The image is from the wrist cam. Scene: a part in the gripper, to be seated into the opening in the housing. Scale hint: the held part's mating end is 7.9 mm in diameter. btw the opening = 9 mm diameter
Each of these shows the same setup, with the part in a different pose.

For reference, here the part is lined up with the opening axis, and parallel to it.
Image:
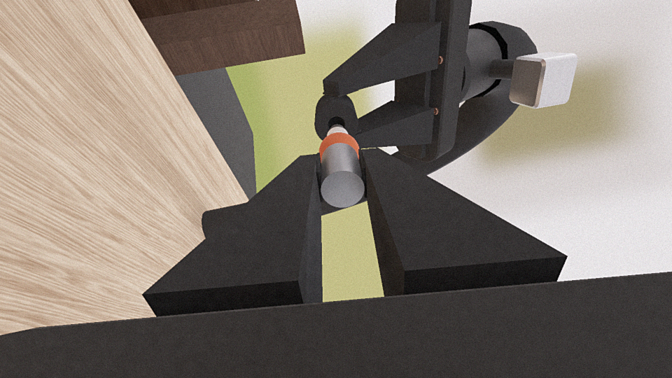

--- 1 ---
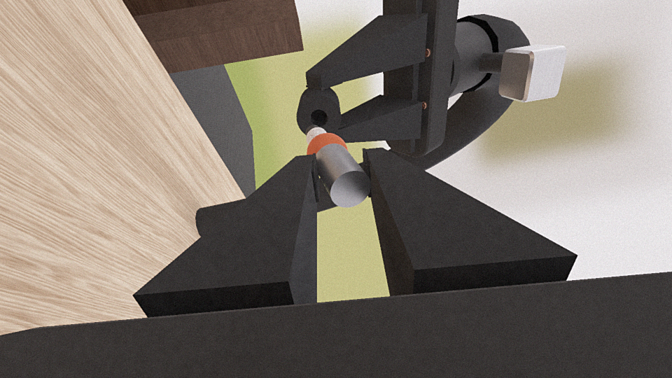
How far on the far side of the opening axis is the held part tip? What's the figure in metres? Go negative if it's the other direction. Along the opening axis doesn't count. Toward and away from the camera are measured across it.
0.004
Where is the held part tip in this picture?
(313, 132)
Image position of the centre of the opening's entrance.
(318, 118)
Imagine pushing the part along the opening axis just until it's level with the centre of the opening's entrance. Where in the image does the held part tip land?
(313, 125)

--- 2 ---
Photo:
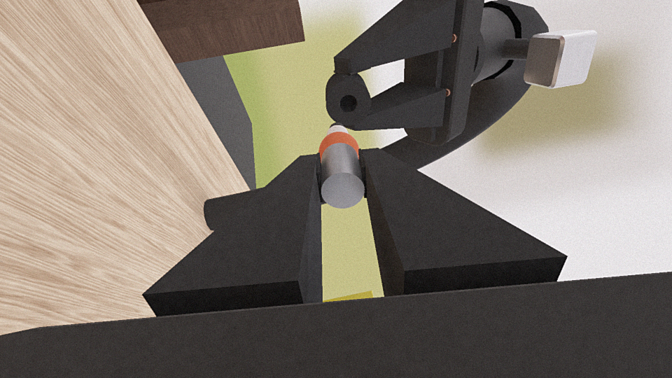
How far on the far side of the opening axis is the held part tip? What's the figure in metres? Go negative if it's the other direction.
0.009
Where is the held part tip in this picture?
(336, 129)
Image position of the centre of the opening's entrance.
(348, 103)
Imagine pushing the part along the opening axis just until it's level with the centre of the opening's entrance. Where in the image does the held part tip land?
(336, 122)

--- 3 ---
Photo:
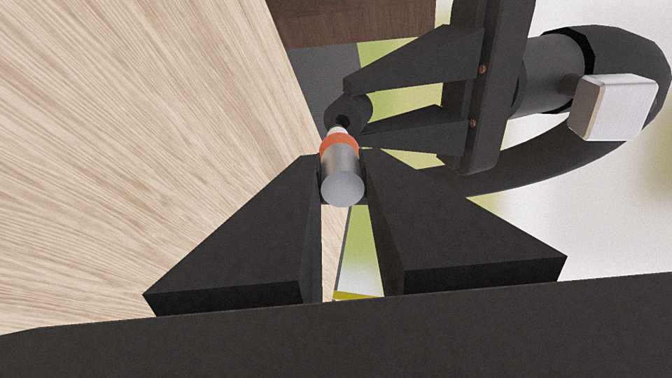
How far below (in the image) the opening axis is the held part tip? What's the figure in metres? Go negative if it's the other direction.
-0.004
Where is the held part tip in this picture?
(337, 131)
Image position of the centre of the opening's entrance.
(342, 122)
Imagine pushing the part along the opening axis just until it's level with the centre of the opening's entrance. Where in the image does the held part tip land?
(350, 116)

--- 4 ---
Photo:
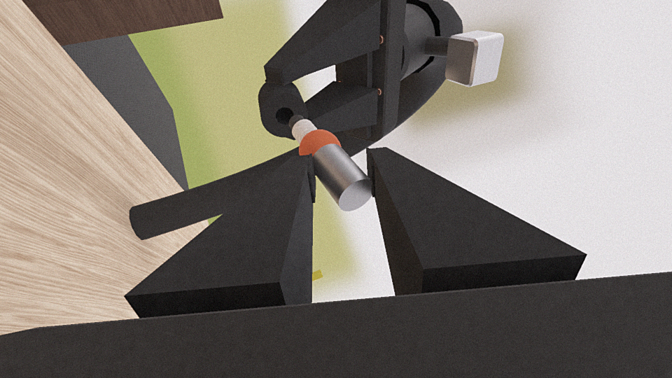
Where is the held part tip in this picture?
(296, 121)
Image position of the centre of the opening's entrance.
(284, 116)
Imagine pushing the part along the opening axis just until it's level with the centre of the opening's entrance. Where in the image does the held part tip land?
(293, 114)

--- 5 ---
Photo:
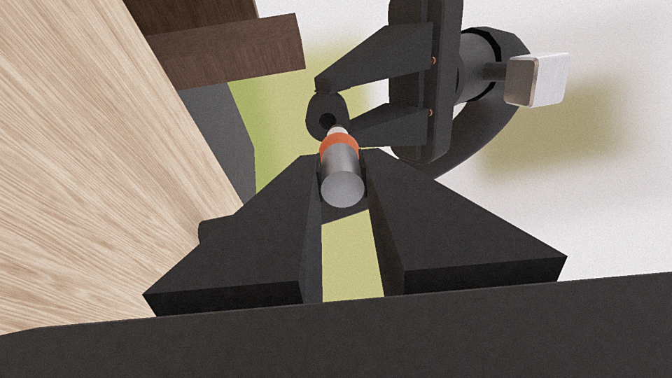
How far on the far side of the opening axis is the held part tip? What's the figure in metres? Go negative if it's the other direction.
0.003
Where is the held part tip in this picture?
(337, 131)
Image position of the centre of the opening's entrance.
(327, 121)
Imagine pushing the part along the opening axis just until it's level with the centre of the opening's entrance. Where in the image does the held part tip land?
(336, 126)

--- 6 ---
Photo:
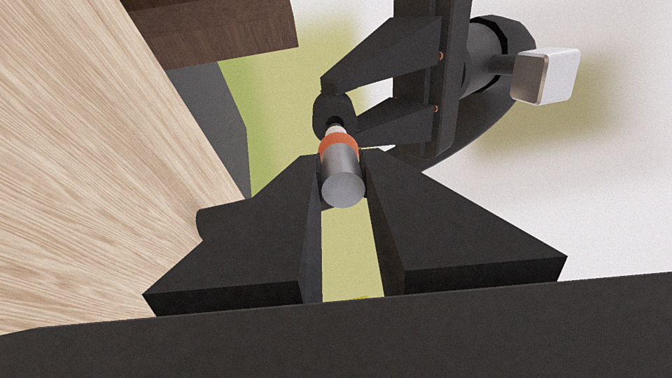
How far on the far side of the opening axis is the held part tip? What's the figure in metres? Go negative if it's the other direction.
0.001
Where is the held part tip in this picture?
(335, 130)
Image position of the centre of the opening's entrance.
(335, 124)
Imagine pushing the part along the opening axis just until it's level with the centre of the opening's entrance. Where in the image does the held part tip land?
(334, 127)

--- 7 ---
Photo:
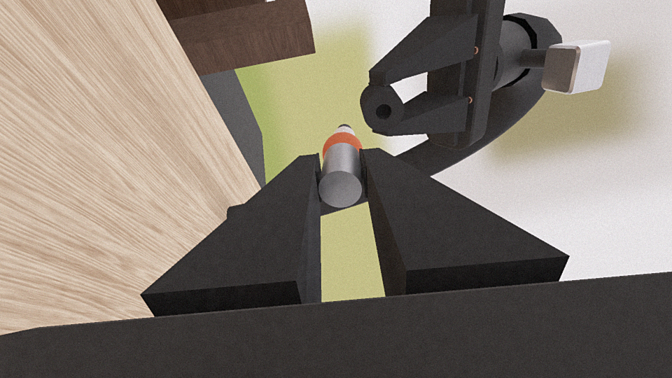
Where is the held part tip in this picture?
(344, 131)
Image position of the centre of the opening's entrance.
(383, 112)
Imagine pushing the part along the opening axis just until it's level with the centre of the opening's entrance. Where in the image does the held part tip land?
(342, 115)
